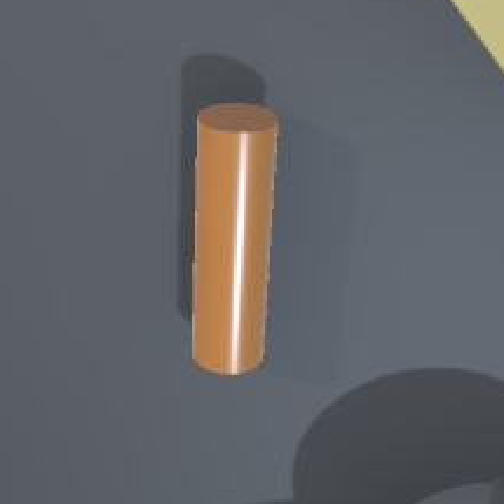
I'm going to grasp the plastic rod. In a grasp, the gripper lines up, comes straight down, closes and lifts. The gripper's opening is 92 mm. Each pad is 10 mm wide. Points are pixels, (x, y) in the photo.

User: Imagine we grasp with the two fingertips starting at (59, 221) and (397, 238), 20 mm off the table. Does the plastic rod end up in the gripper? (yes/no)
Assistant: no
